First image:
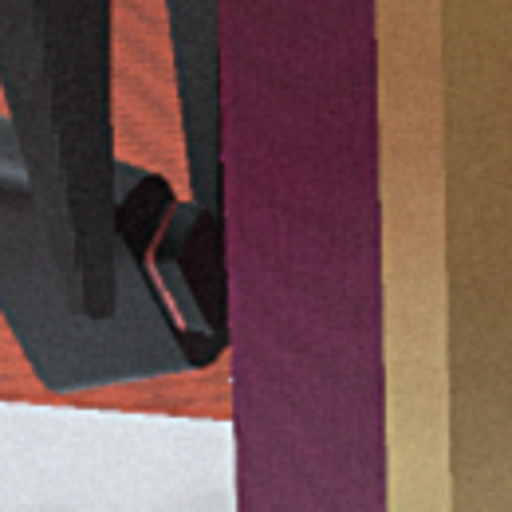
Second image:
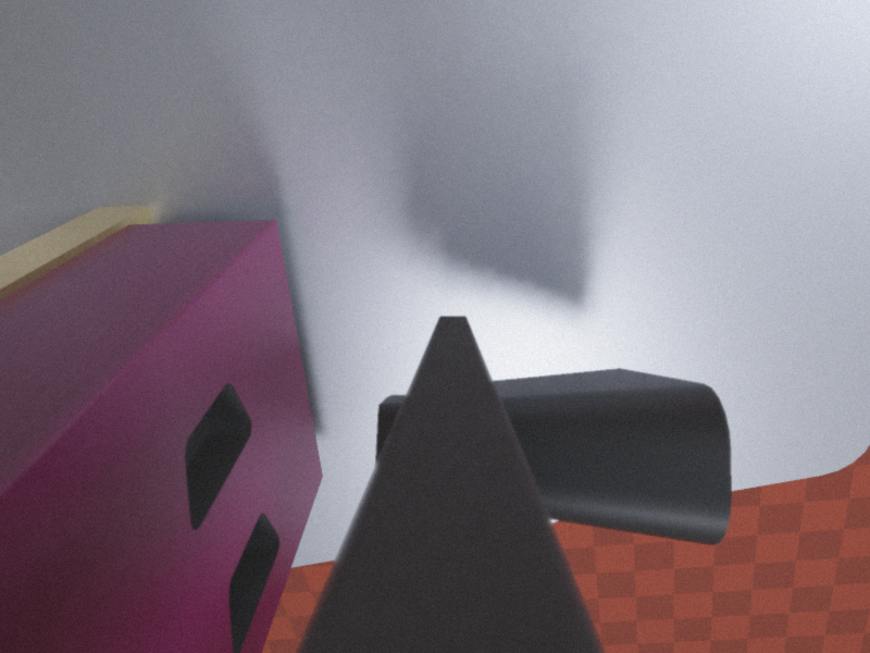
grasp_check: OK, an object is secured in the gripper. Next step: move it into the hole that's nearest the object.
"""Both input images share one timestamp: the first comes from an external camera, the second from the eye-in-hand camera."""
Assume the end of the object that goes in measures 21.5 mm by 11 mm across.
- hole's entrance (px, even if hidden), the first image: (321, 261)
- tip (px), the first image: (213, 276)
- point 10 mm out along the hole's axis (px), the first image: (269, 253)
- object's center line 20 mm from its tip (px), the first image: (119, 265)
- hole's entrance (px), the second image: (218, 444)
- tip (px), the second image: (383, 434)
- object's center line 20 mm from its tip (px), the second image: (514, 435)
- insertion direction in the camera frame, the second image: [-1.00, 0.02, 0.09]
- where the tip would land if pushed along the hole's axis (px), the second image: (235, 434)
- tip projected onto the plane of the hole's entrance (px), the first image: (332, 294)
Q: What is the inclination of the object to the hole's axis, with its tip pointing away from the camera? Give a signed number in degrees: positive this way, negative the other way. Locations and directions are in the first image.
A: -3
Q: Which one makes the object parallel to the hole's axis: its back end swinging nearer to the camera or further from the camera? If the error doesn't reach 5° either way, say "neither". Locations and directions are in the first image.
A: neither
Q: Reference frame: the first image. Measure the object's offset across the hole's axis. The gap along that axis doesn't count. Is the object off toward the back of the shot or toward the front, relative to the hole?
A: Toward the back
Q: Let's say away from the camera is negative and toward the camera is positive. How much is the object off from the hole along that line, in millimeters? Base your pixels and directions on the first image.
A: -4 mm
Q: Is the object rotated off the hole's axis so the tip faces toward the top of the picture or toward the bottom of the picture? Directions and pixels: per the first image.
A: up
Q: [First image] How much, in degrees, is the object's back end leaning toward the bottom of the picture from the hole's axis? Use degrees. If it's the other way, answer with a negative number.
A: +2
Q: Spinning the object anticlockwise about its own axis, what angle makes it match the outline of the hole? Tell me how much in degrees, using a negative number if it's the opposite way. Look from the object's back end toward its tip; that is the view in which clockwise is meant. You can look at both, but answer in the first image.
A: +28
